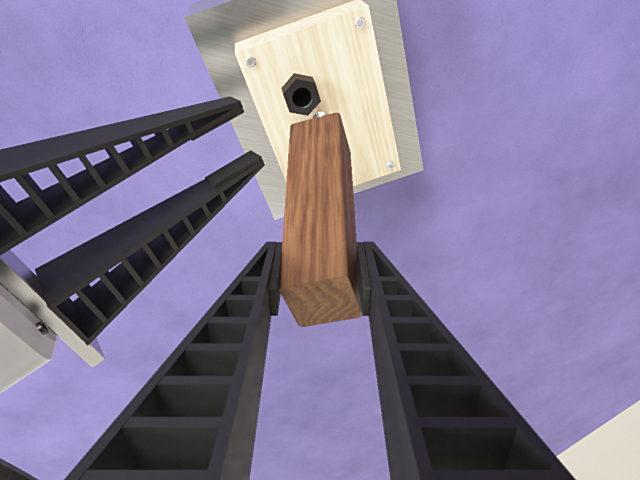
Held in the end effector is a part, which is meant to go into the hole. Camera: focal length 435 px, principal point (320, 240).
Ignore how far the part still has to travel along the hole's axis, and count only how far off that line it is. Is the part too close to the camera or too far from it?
Too far

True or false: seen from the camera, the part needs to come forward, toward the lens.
True

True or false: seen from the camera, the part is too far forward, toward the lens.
False

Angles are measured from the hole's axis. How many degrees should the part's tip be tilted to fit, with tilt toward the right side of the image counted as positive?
-11°

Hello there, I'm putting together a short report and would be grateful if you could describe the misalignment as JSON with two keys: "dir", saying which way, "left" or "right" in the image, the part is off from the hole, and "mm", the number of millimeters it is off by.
{"dir": "right", "mm": 5}

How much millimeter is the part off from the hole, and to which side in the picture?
5 mm to the right

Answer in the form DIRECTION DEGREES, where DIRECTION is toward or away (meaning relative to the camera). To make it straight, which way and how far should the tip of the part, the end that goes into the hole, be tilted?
away 4

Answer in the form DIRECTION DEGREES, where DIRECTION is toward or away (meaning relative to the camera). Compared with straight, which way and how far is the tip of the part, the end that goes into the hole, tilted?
toward 4

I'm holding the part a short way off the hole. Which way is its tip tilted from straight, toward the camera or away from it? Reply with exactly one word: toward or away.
toward
